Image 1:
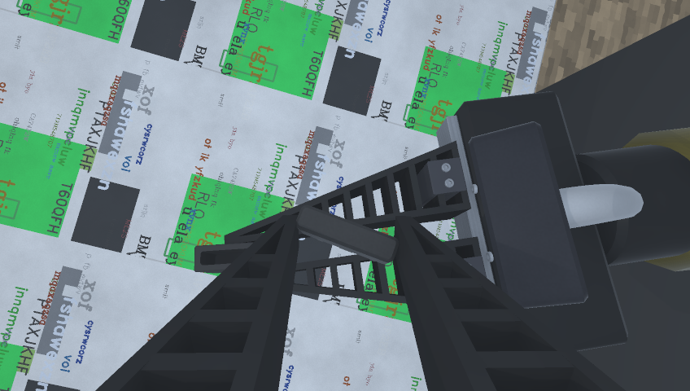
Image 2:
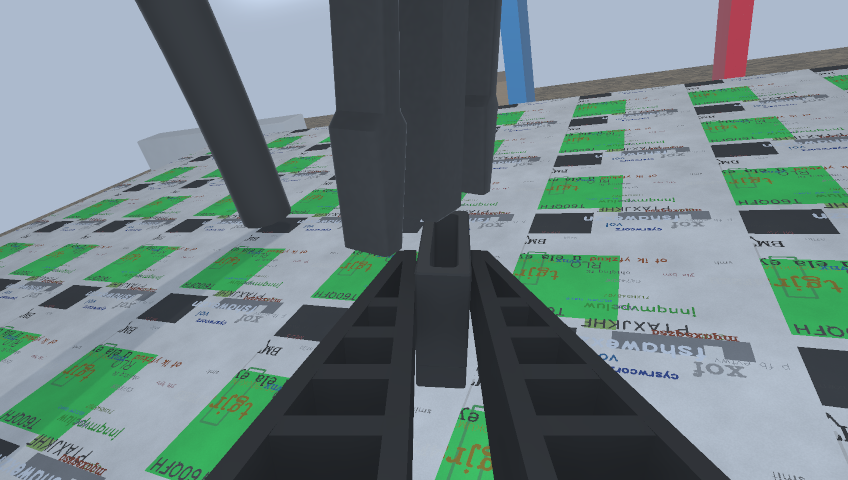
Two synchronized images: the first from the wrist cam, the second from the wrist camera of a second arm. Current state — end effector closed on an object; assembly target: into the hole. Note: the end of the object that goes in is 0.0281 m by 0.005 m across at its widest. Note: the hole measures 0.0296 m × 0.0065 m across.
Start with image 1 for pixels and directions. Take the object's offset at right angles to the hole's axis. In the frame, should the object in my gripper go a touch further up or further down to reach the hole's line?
down
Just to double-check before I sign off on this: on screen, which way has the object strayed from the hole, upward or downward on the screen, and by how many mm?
Upward, 3.0 mm
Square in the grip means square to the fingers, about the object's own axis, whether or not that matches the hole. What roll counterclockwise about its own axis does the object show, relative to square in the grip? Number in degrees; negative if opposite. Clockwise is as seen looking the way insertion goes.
-21
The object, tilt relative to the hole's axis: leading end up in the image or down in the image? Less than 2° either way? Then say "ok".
ok
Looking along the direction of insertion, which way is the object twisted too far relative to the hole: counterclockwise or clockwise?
clockwise
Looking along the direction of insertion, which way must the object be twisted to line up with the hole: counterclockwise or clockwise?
counterclockwise
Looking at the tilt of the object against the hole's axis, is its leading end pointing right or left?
right
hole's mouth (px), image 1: (232, 256)
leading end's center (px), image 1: (347, 244)
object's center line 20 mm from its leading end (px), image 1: (347, 239)
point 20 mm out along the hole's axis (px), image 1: (221, 253)
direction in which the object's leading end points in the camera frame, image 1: [0.02, 0.22, 0.97]
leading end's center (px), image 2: (430, 213)
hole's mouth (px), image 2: (445, 237)
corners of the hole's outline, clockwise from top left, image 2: (435, 213), (458, 214), (458, 267), (428, 266)
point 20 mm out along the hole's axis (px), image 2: (446, 158)
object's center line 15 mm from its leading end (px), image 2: (432, 72)
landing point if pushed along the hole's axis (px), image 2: (429, 401)
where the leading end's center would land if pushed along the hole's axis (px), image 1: (343, 250)
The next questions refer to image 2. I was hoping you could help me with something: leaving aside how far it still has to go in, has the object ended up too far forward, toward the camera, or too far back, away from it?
forward
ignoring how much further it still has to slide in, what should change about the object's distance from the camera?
make it farther
